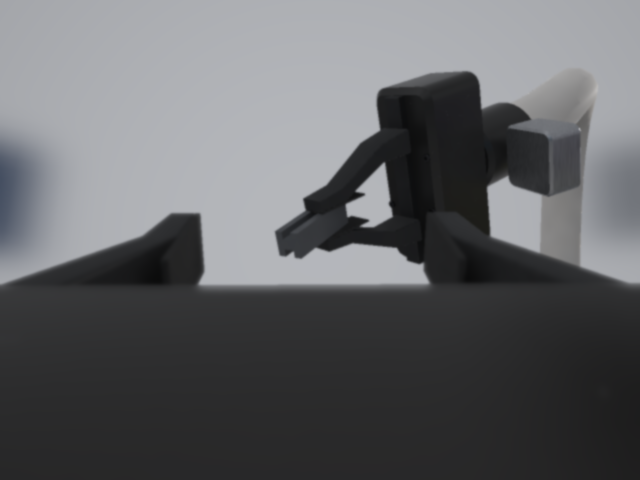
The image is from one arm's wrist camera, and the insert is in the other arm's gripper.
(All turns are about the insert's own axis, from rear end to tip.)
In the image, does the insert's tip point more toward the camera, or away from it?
toward
